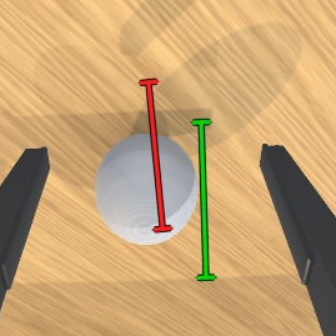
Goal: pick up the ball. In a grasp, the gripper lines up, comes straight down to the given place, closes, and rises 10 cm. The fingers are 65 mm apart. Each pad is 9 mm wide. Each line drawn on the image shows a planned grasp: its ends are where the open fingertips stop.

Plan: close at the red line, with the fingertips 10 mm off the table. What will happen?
It's held firmly, and lifts cleanly.
